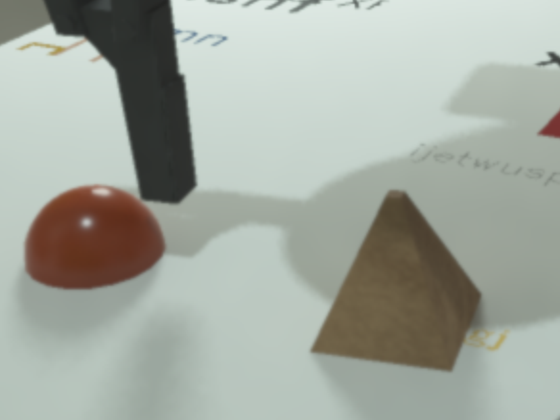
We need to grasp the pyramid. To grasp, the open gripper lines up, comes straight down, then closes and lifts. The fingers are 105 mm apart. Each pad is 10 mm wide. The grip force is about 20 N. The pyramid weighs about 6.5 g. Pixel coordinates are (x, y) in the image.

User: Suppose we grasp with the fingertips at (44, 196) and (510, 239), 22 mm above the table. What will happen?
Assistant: It's held firmly, and lifts cleanly.
